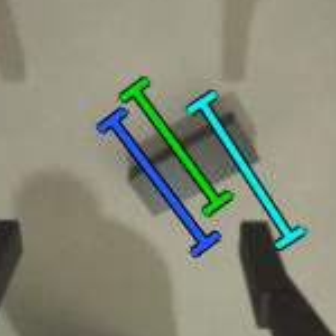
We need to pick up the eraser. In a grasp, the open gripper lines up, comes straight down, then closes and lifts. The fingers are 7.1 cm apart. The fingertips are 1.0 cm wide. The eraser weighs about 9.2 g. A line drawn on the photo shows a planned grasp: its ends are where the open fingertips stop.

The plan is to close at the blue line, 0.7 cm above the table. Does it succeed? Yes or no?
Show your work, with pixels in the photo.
Open fingertips: (112, 120) and (205, 243)
Way in: clear.
The fingers overlap it by 0.4 cm from their tips.
Width at the pads: 1.9 cm
Once gripped, the pads press on it head-on.
Weight: about 9.2 g
Center of mass: (192, 164), 1.6 cm horizontally from the middle of where it's gripped
The pads can hold that.
Answer: Yes
